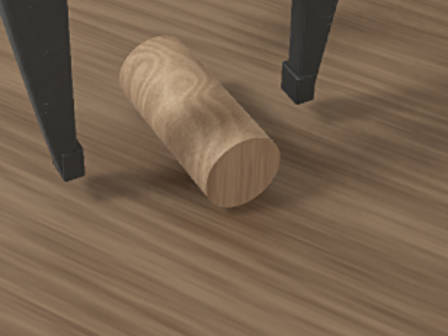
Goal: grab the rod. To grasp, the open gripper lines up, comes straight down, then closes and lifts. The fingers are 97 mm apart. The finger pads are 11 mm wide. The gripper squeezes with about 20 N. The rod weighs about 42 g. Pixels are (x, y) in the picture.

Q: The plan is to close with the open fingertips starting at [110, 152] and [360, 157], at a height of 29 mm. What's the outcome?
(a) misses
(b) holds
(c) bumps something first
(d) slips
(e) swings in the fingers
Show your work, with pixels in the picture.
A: Way in: clear.
The fingers overlap it by 6 mm from their tips.
They meet a corner or a slope.
That's too steep for friction to hold.
Answer: d
